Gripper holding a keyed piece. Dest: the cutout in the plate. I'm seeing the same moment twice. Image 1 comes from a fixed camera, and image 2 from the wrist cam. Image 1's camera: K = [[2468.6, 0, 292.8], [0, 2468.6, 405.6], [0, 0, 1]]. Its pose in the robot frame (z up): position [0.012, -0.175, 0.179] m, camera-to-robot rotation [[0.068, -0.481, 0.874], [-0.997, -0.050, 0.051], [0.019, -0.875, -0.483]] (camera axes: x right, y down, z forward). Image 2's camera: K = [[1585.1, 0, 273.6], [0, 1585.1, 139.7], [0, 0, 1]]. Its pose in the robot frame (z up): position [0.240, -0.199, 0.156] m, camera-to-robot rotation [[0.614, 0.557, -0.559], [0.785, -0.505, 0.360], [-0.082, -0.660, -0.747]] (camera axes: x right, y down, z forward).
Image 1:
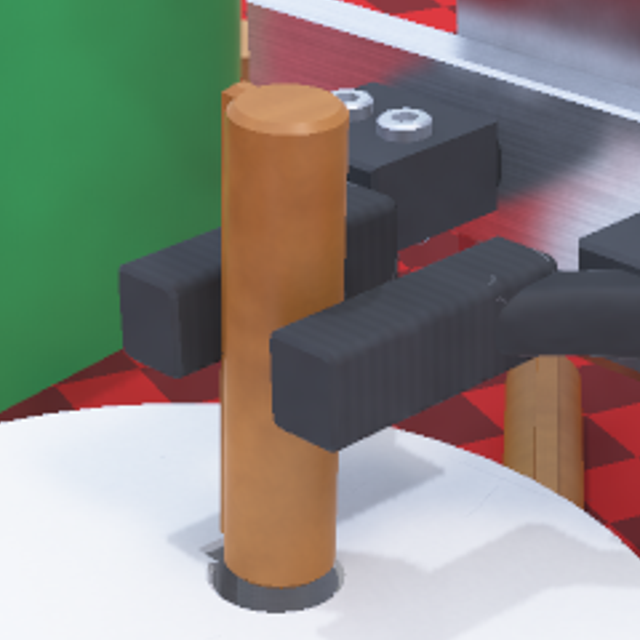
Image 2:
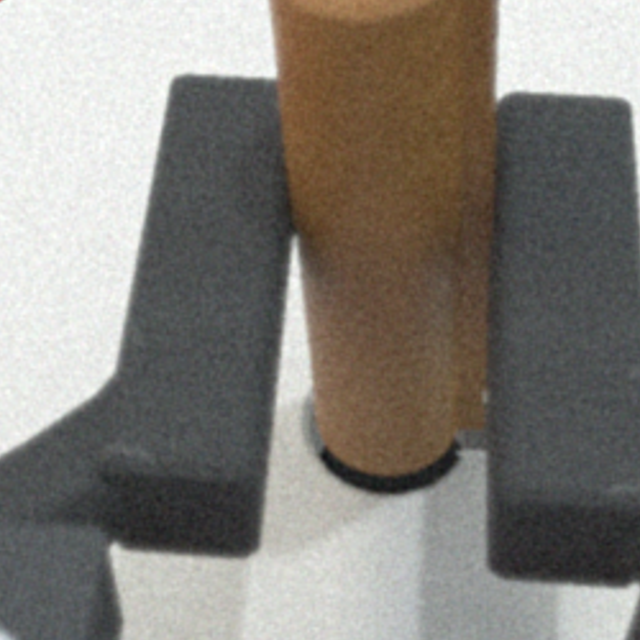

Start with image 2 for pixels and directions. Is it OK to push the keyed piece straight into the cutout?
Yes. It's lined up and straight, so slide it straight in.

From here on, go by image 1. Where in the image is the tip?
(279, 562)

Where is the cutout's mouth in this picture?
(275, 574)

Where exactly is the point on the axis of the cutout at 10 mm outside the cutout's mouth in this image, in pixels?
(277, 476)

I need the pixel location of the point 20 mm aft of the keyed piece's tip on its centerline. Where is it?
(283, 360)

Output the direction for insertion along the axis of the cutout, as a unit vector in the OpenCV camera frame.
[-0.02, 0.88, 0.48]

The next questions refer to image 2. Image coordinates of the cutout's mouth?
(389, 418)

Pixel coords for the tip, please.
(388, 415)

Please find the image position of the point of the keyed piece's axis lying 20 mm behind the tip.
(379, 234)

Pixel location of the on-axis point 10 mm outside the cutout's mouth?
(384, 335)

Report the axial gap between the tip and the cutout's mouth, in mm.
1

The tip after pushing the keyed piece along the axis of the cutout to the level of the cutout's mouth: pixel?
(388, 424)

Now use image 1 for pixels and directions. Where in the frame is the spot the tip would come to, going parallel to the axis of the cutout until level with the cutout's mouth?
(279, 572)
